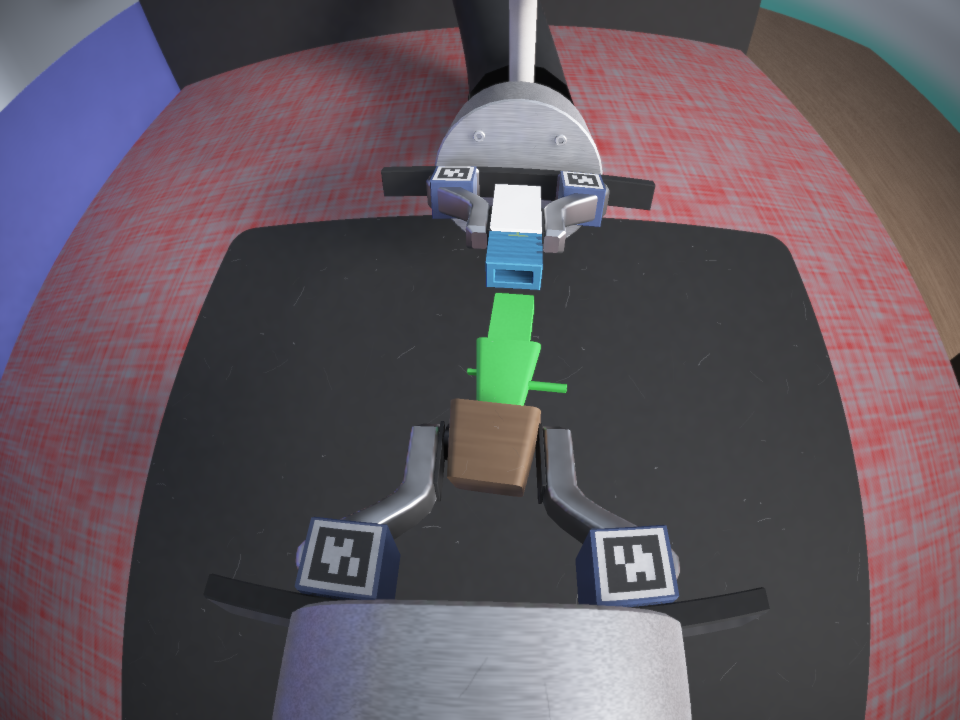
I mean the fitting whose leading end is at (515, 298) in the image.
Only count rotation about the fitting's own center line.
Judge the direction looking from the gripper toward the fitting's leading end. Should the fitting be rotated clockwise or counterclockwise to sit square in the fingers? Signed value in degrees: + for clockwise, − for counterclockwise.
6
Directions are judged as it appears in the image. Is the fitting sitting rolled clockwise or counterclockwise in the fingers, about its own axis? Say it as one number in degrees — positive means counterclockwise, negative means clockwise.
6
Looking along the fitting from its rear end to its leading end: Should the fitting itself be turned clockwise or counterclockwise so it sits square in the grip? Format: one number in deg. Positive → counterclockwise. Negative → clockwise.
-6
